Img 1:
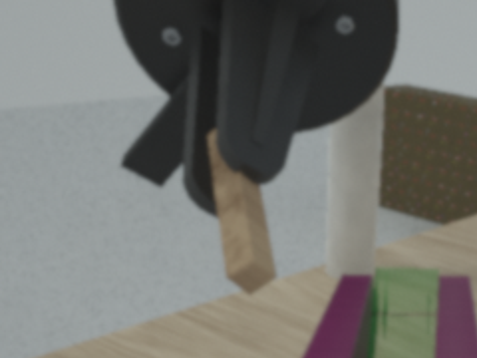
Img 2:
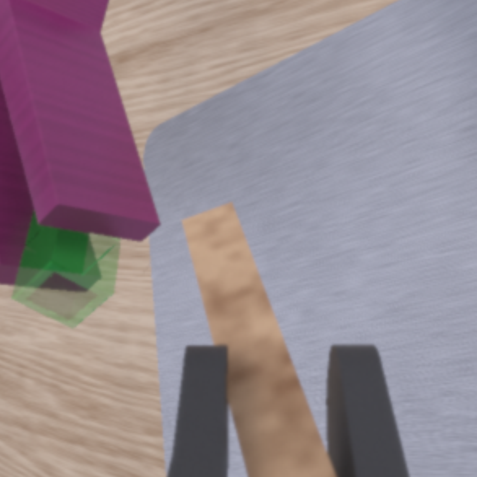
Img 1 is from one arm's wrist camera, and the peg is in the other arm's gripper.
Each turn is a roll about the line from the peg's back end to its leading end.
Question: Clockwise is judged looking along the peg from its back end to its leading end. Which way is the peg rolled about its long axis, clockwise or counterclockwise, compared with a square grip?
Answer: Counterclockwise
